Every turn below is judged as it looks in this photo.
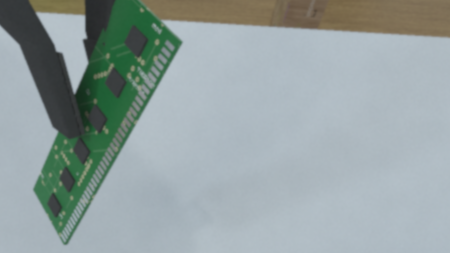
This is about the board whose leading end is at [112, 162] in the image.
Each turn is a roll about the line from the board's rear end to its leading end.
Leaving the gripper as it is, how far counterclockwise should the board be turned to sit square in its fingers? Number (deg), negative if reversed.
27
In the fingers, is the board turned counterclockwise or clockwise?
Clockwise
